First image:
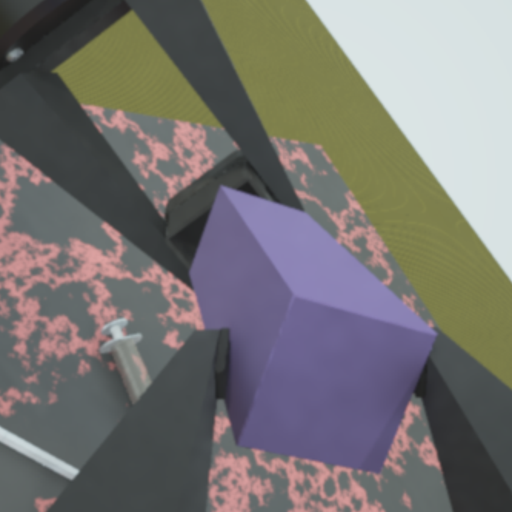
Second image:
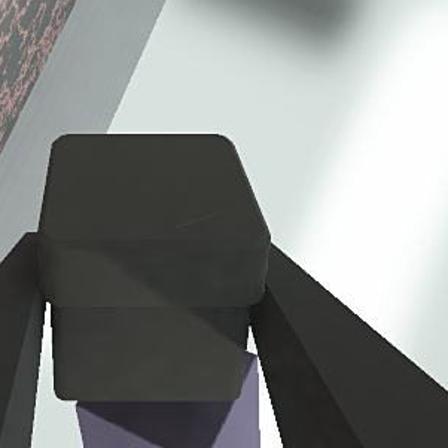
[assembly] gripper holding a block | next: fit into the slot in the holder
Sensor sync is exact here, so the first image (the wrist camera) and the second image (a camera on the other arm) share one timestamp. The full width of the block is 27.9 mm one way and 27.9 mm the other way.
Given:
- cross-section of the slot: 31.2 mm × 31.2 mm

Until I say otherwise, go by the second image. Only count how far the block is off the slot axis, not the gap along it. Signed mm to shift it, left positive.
5.7 mm
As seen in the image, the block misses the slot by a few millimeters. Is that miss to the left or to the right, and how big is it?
To the right, 5.7 mm
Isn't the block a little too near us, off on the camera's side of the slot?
Yes
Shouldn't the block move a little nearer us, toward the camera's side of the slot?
No
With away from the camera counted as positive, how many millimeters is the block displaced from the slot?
-2.3 mm
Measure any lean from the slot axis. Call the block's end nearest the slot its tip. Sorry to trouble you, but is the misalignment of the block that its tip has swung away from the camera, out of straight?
No
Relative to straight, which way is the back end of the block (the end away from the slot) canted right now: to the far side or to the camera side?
Far side
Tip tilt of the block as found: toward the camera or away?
As found, the tip is tilted 2° toward the camera.
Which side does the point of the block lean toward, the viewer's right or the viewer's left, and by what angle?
The viewer's left, 7°
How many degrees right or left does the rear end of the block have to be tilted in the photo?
7° left.
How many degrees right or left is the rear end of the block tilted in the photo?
7° right.
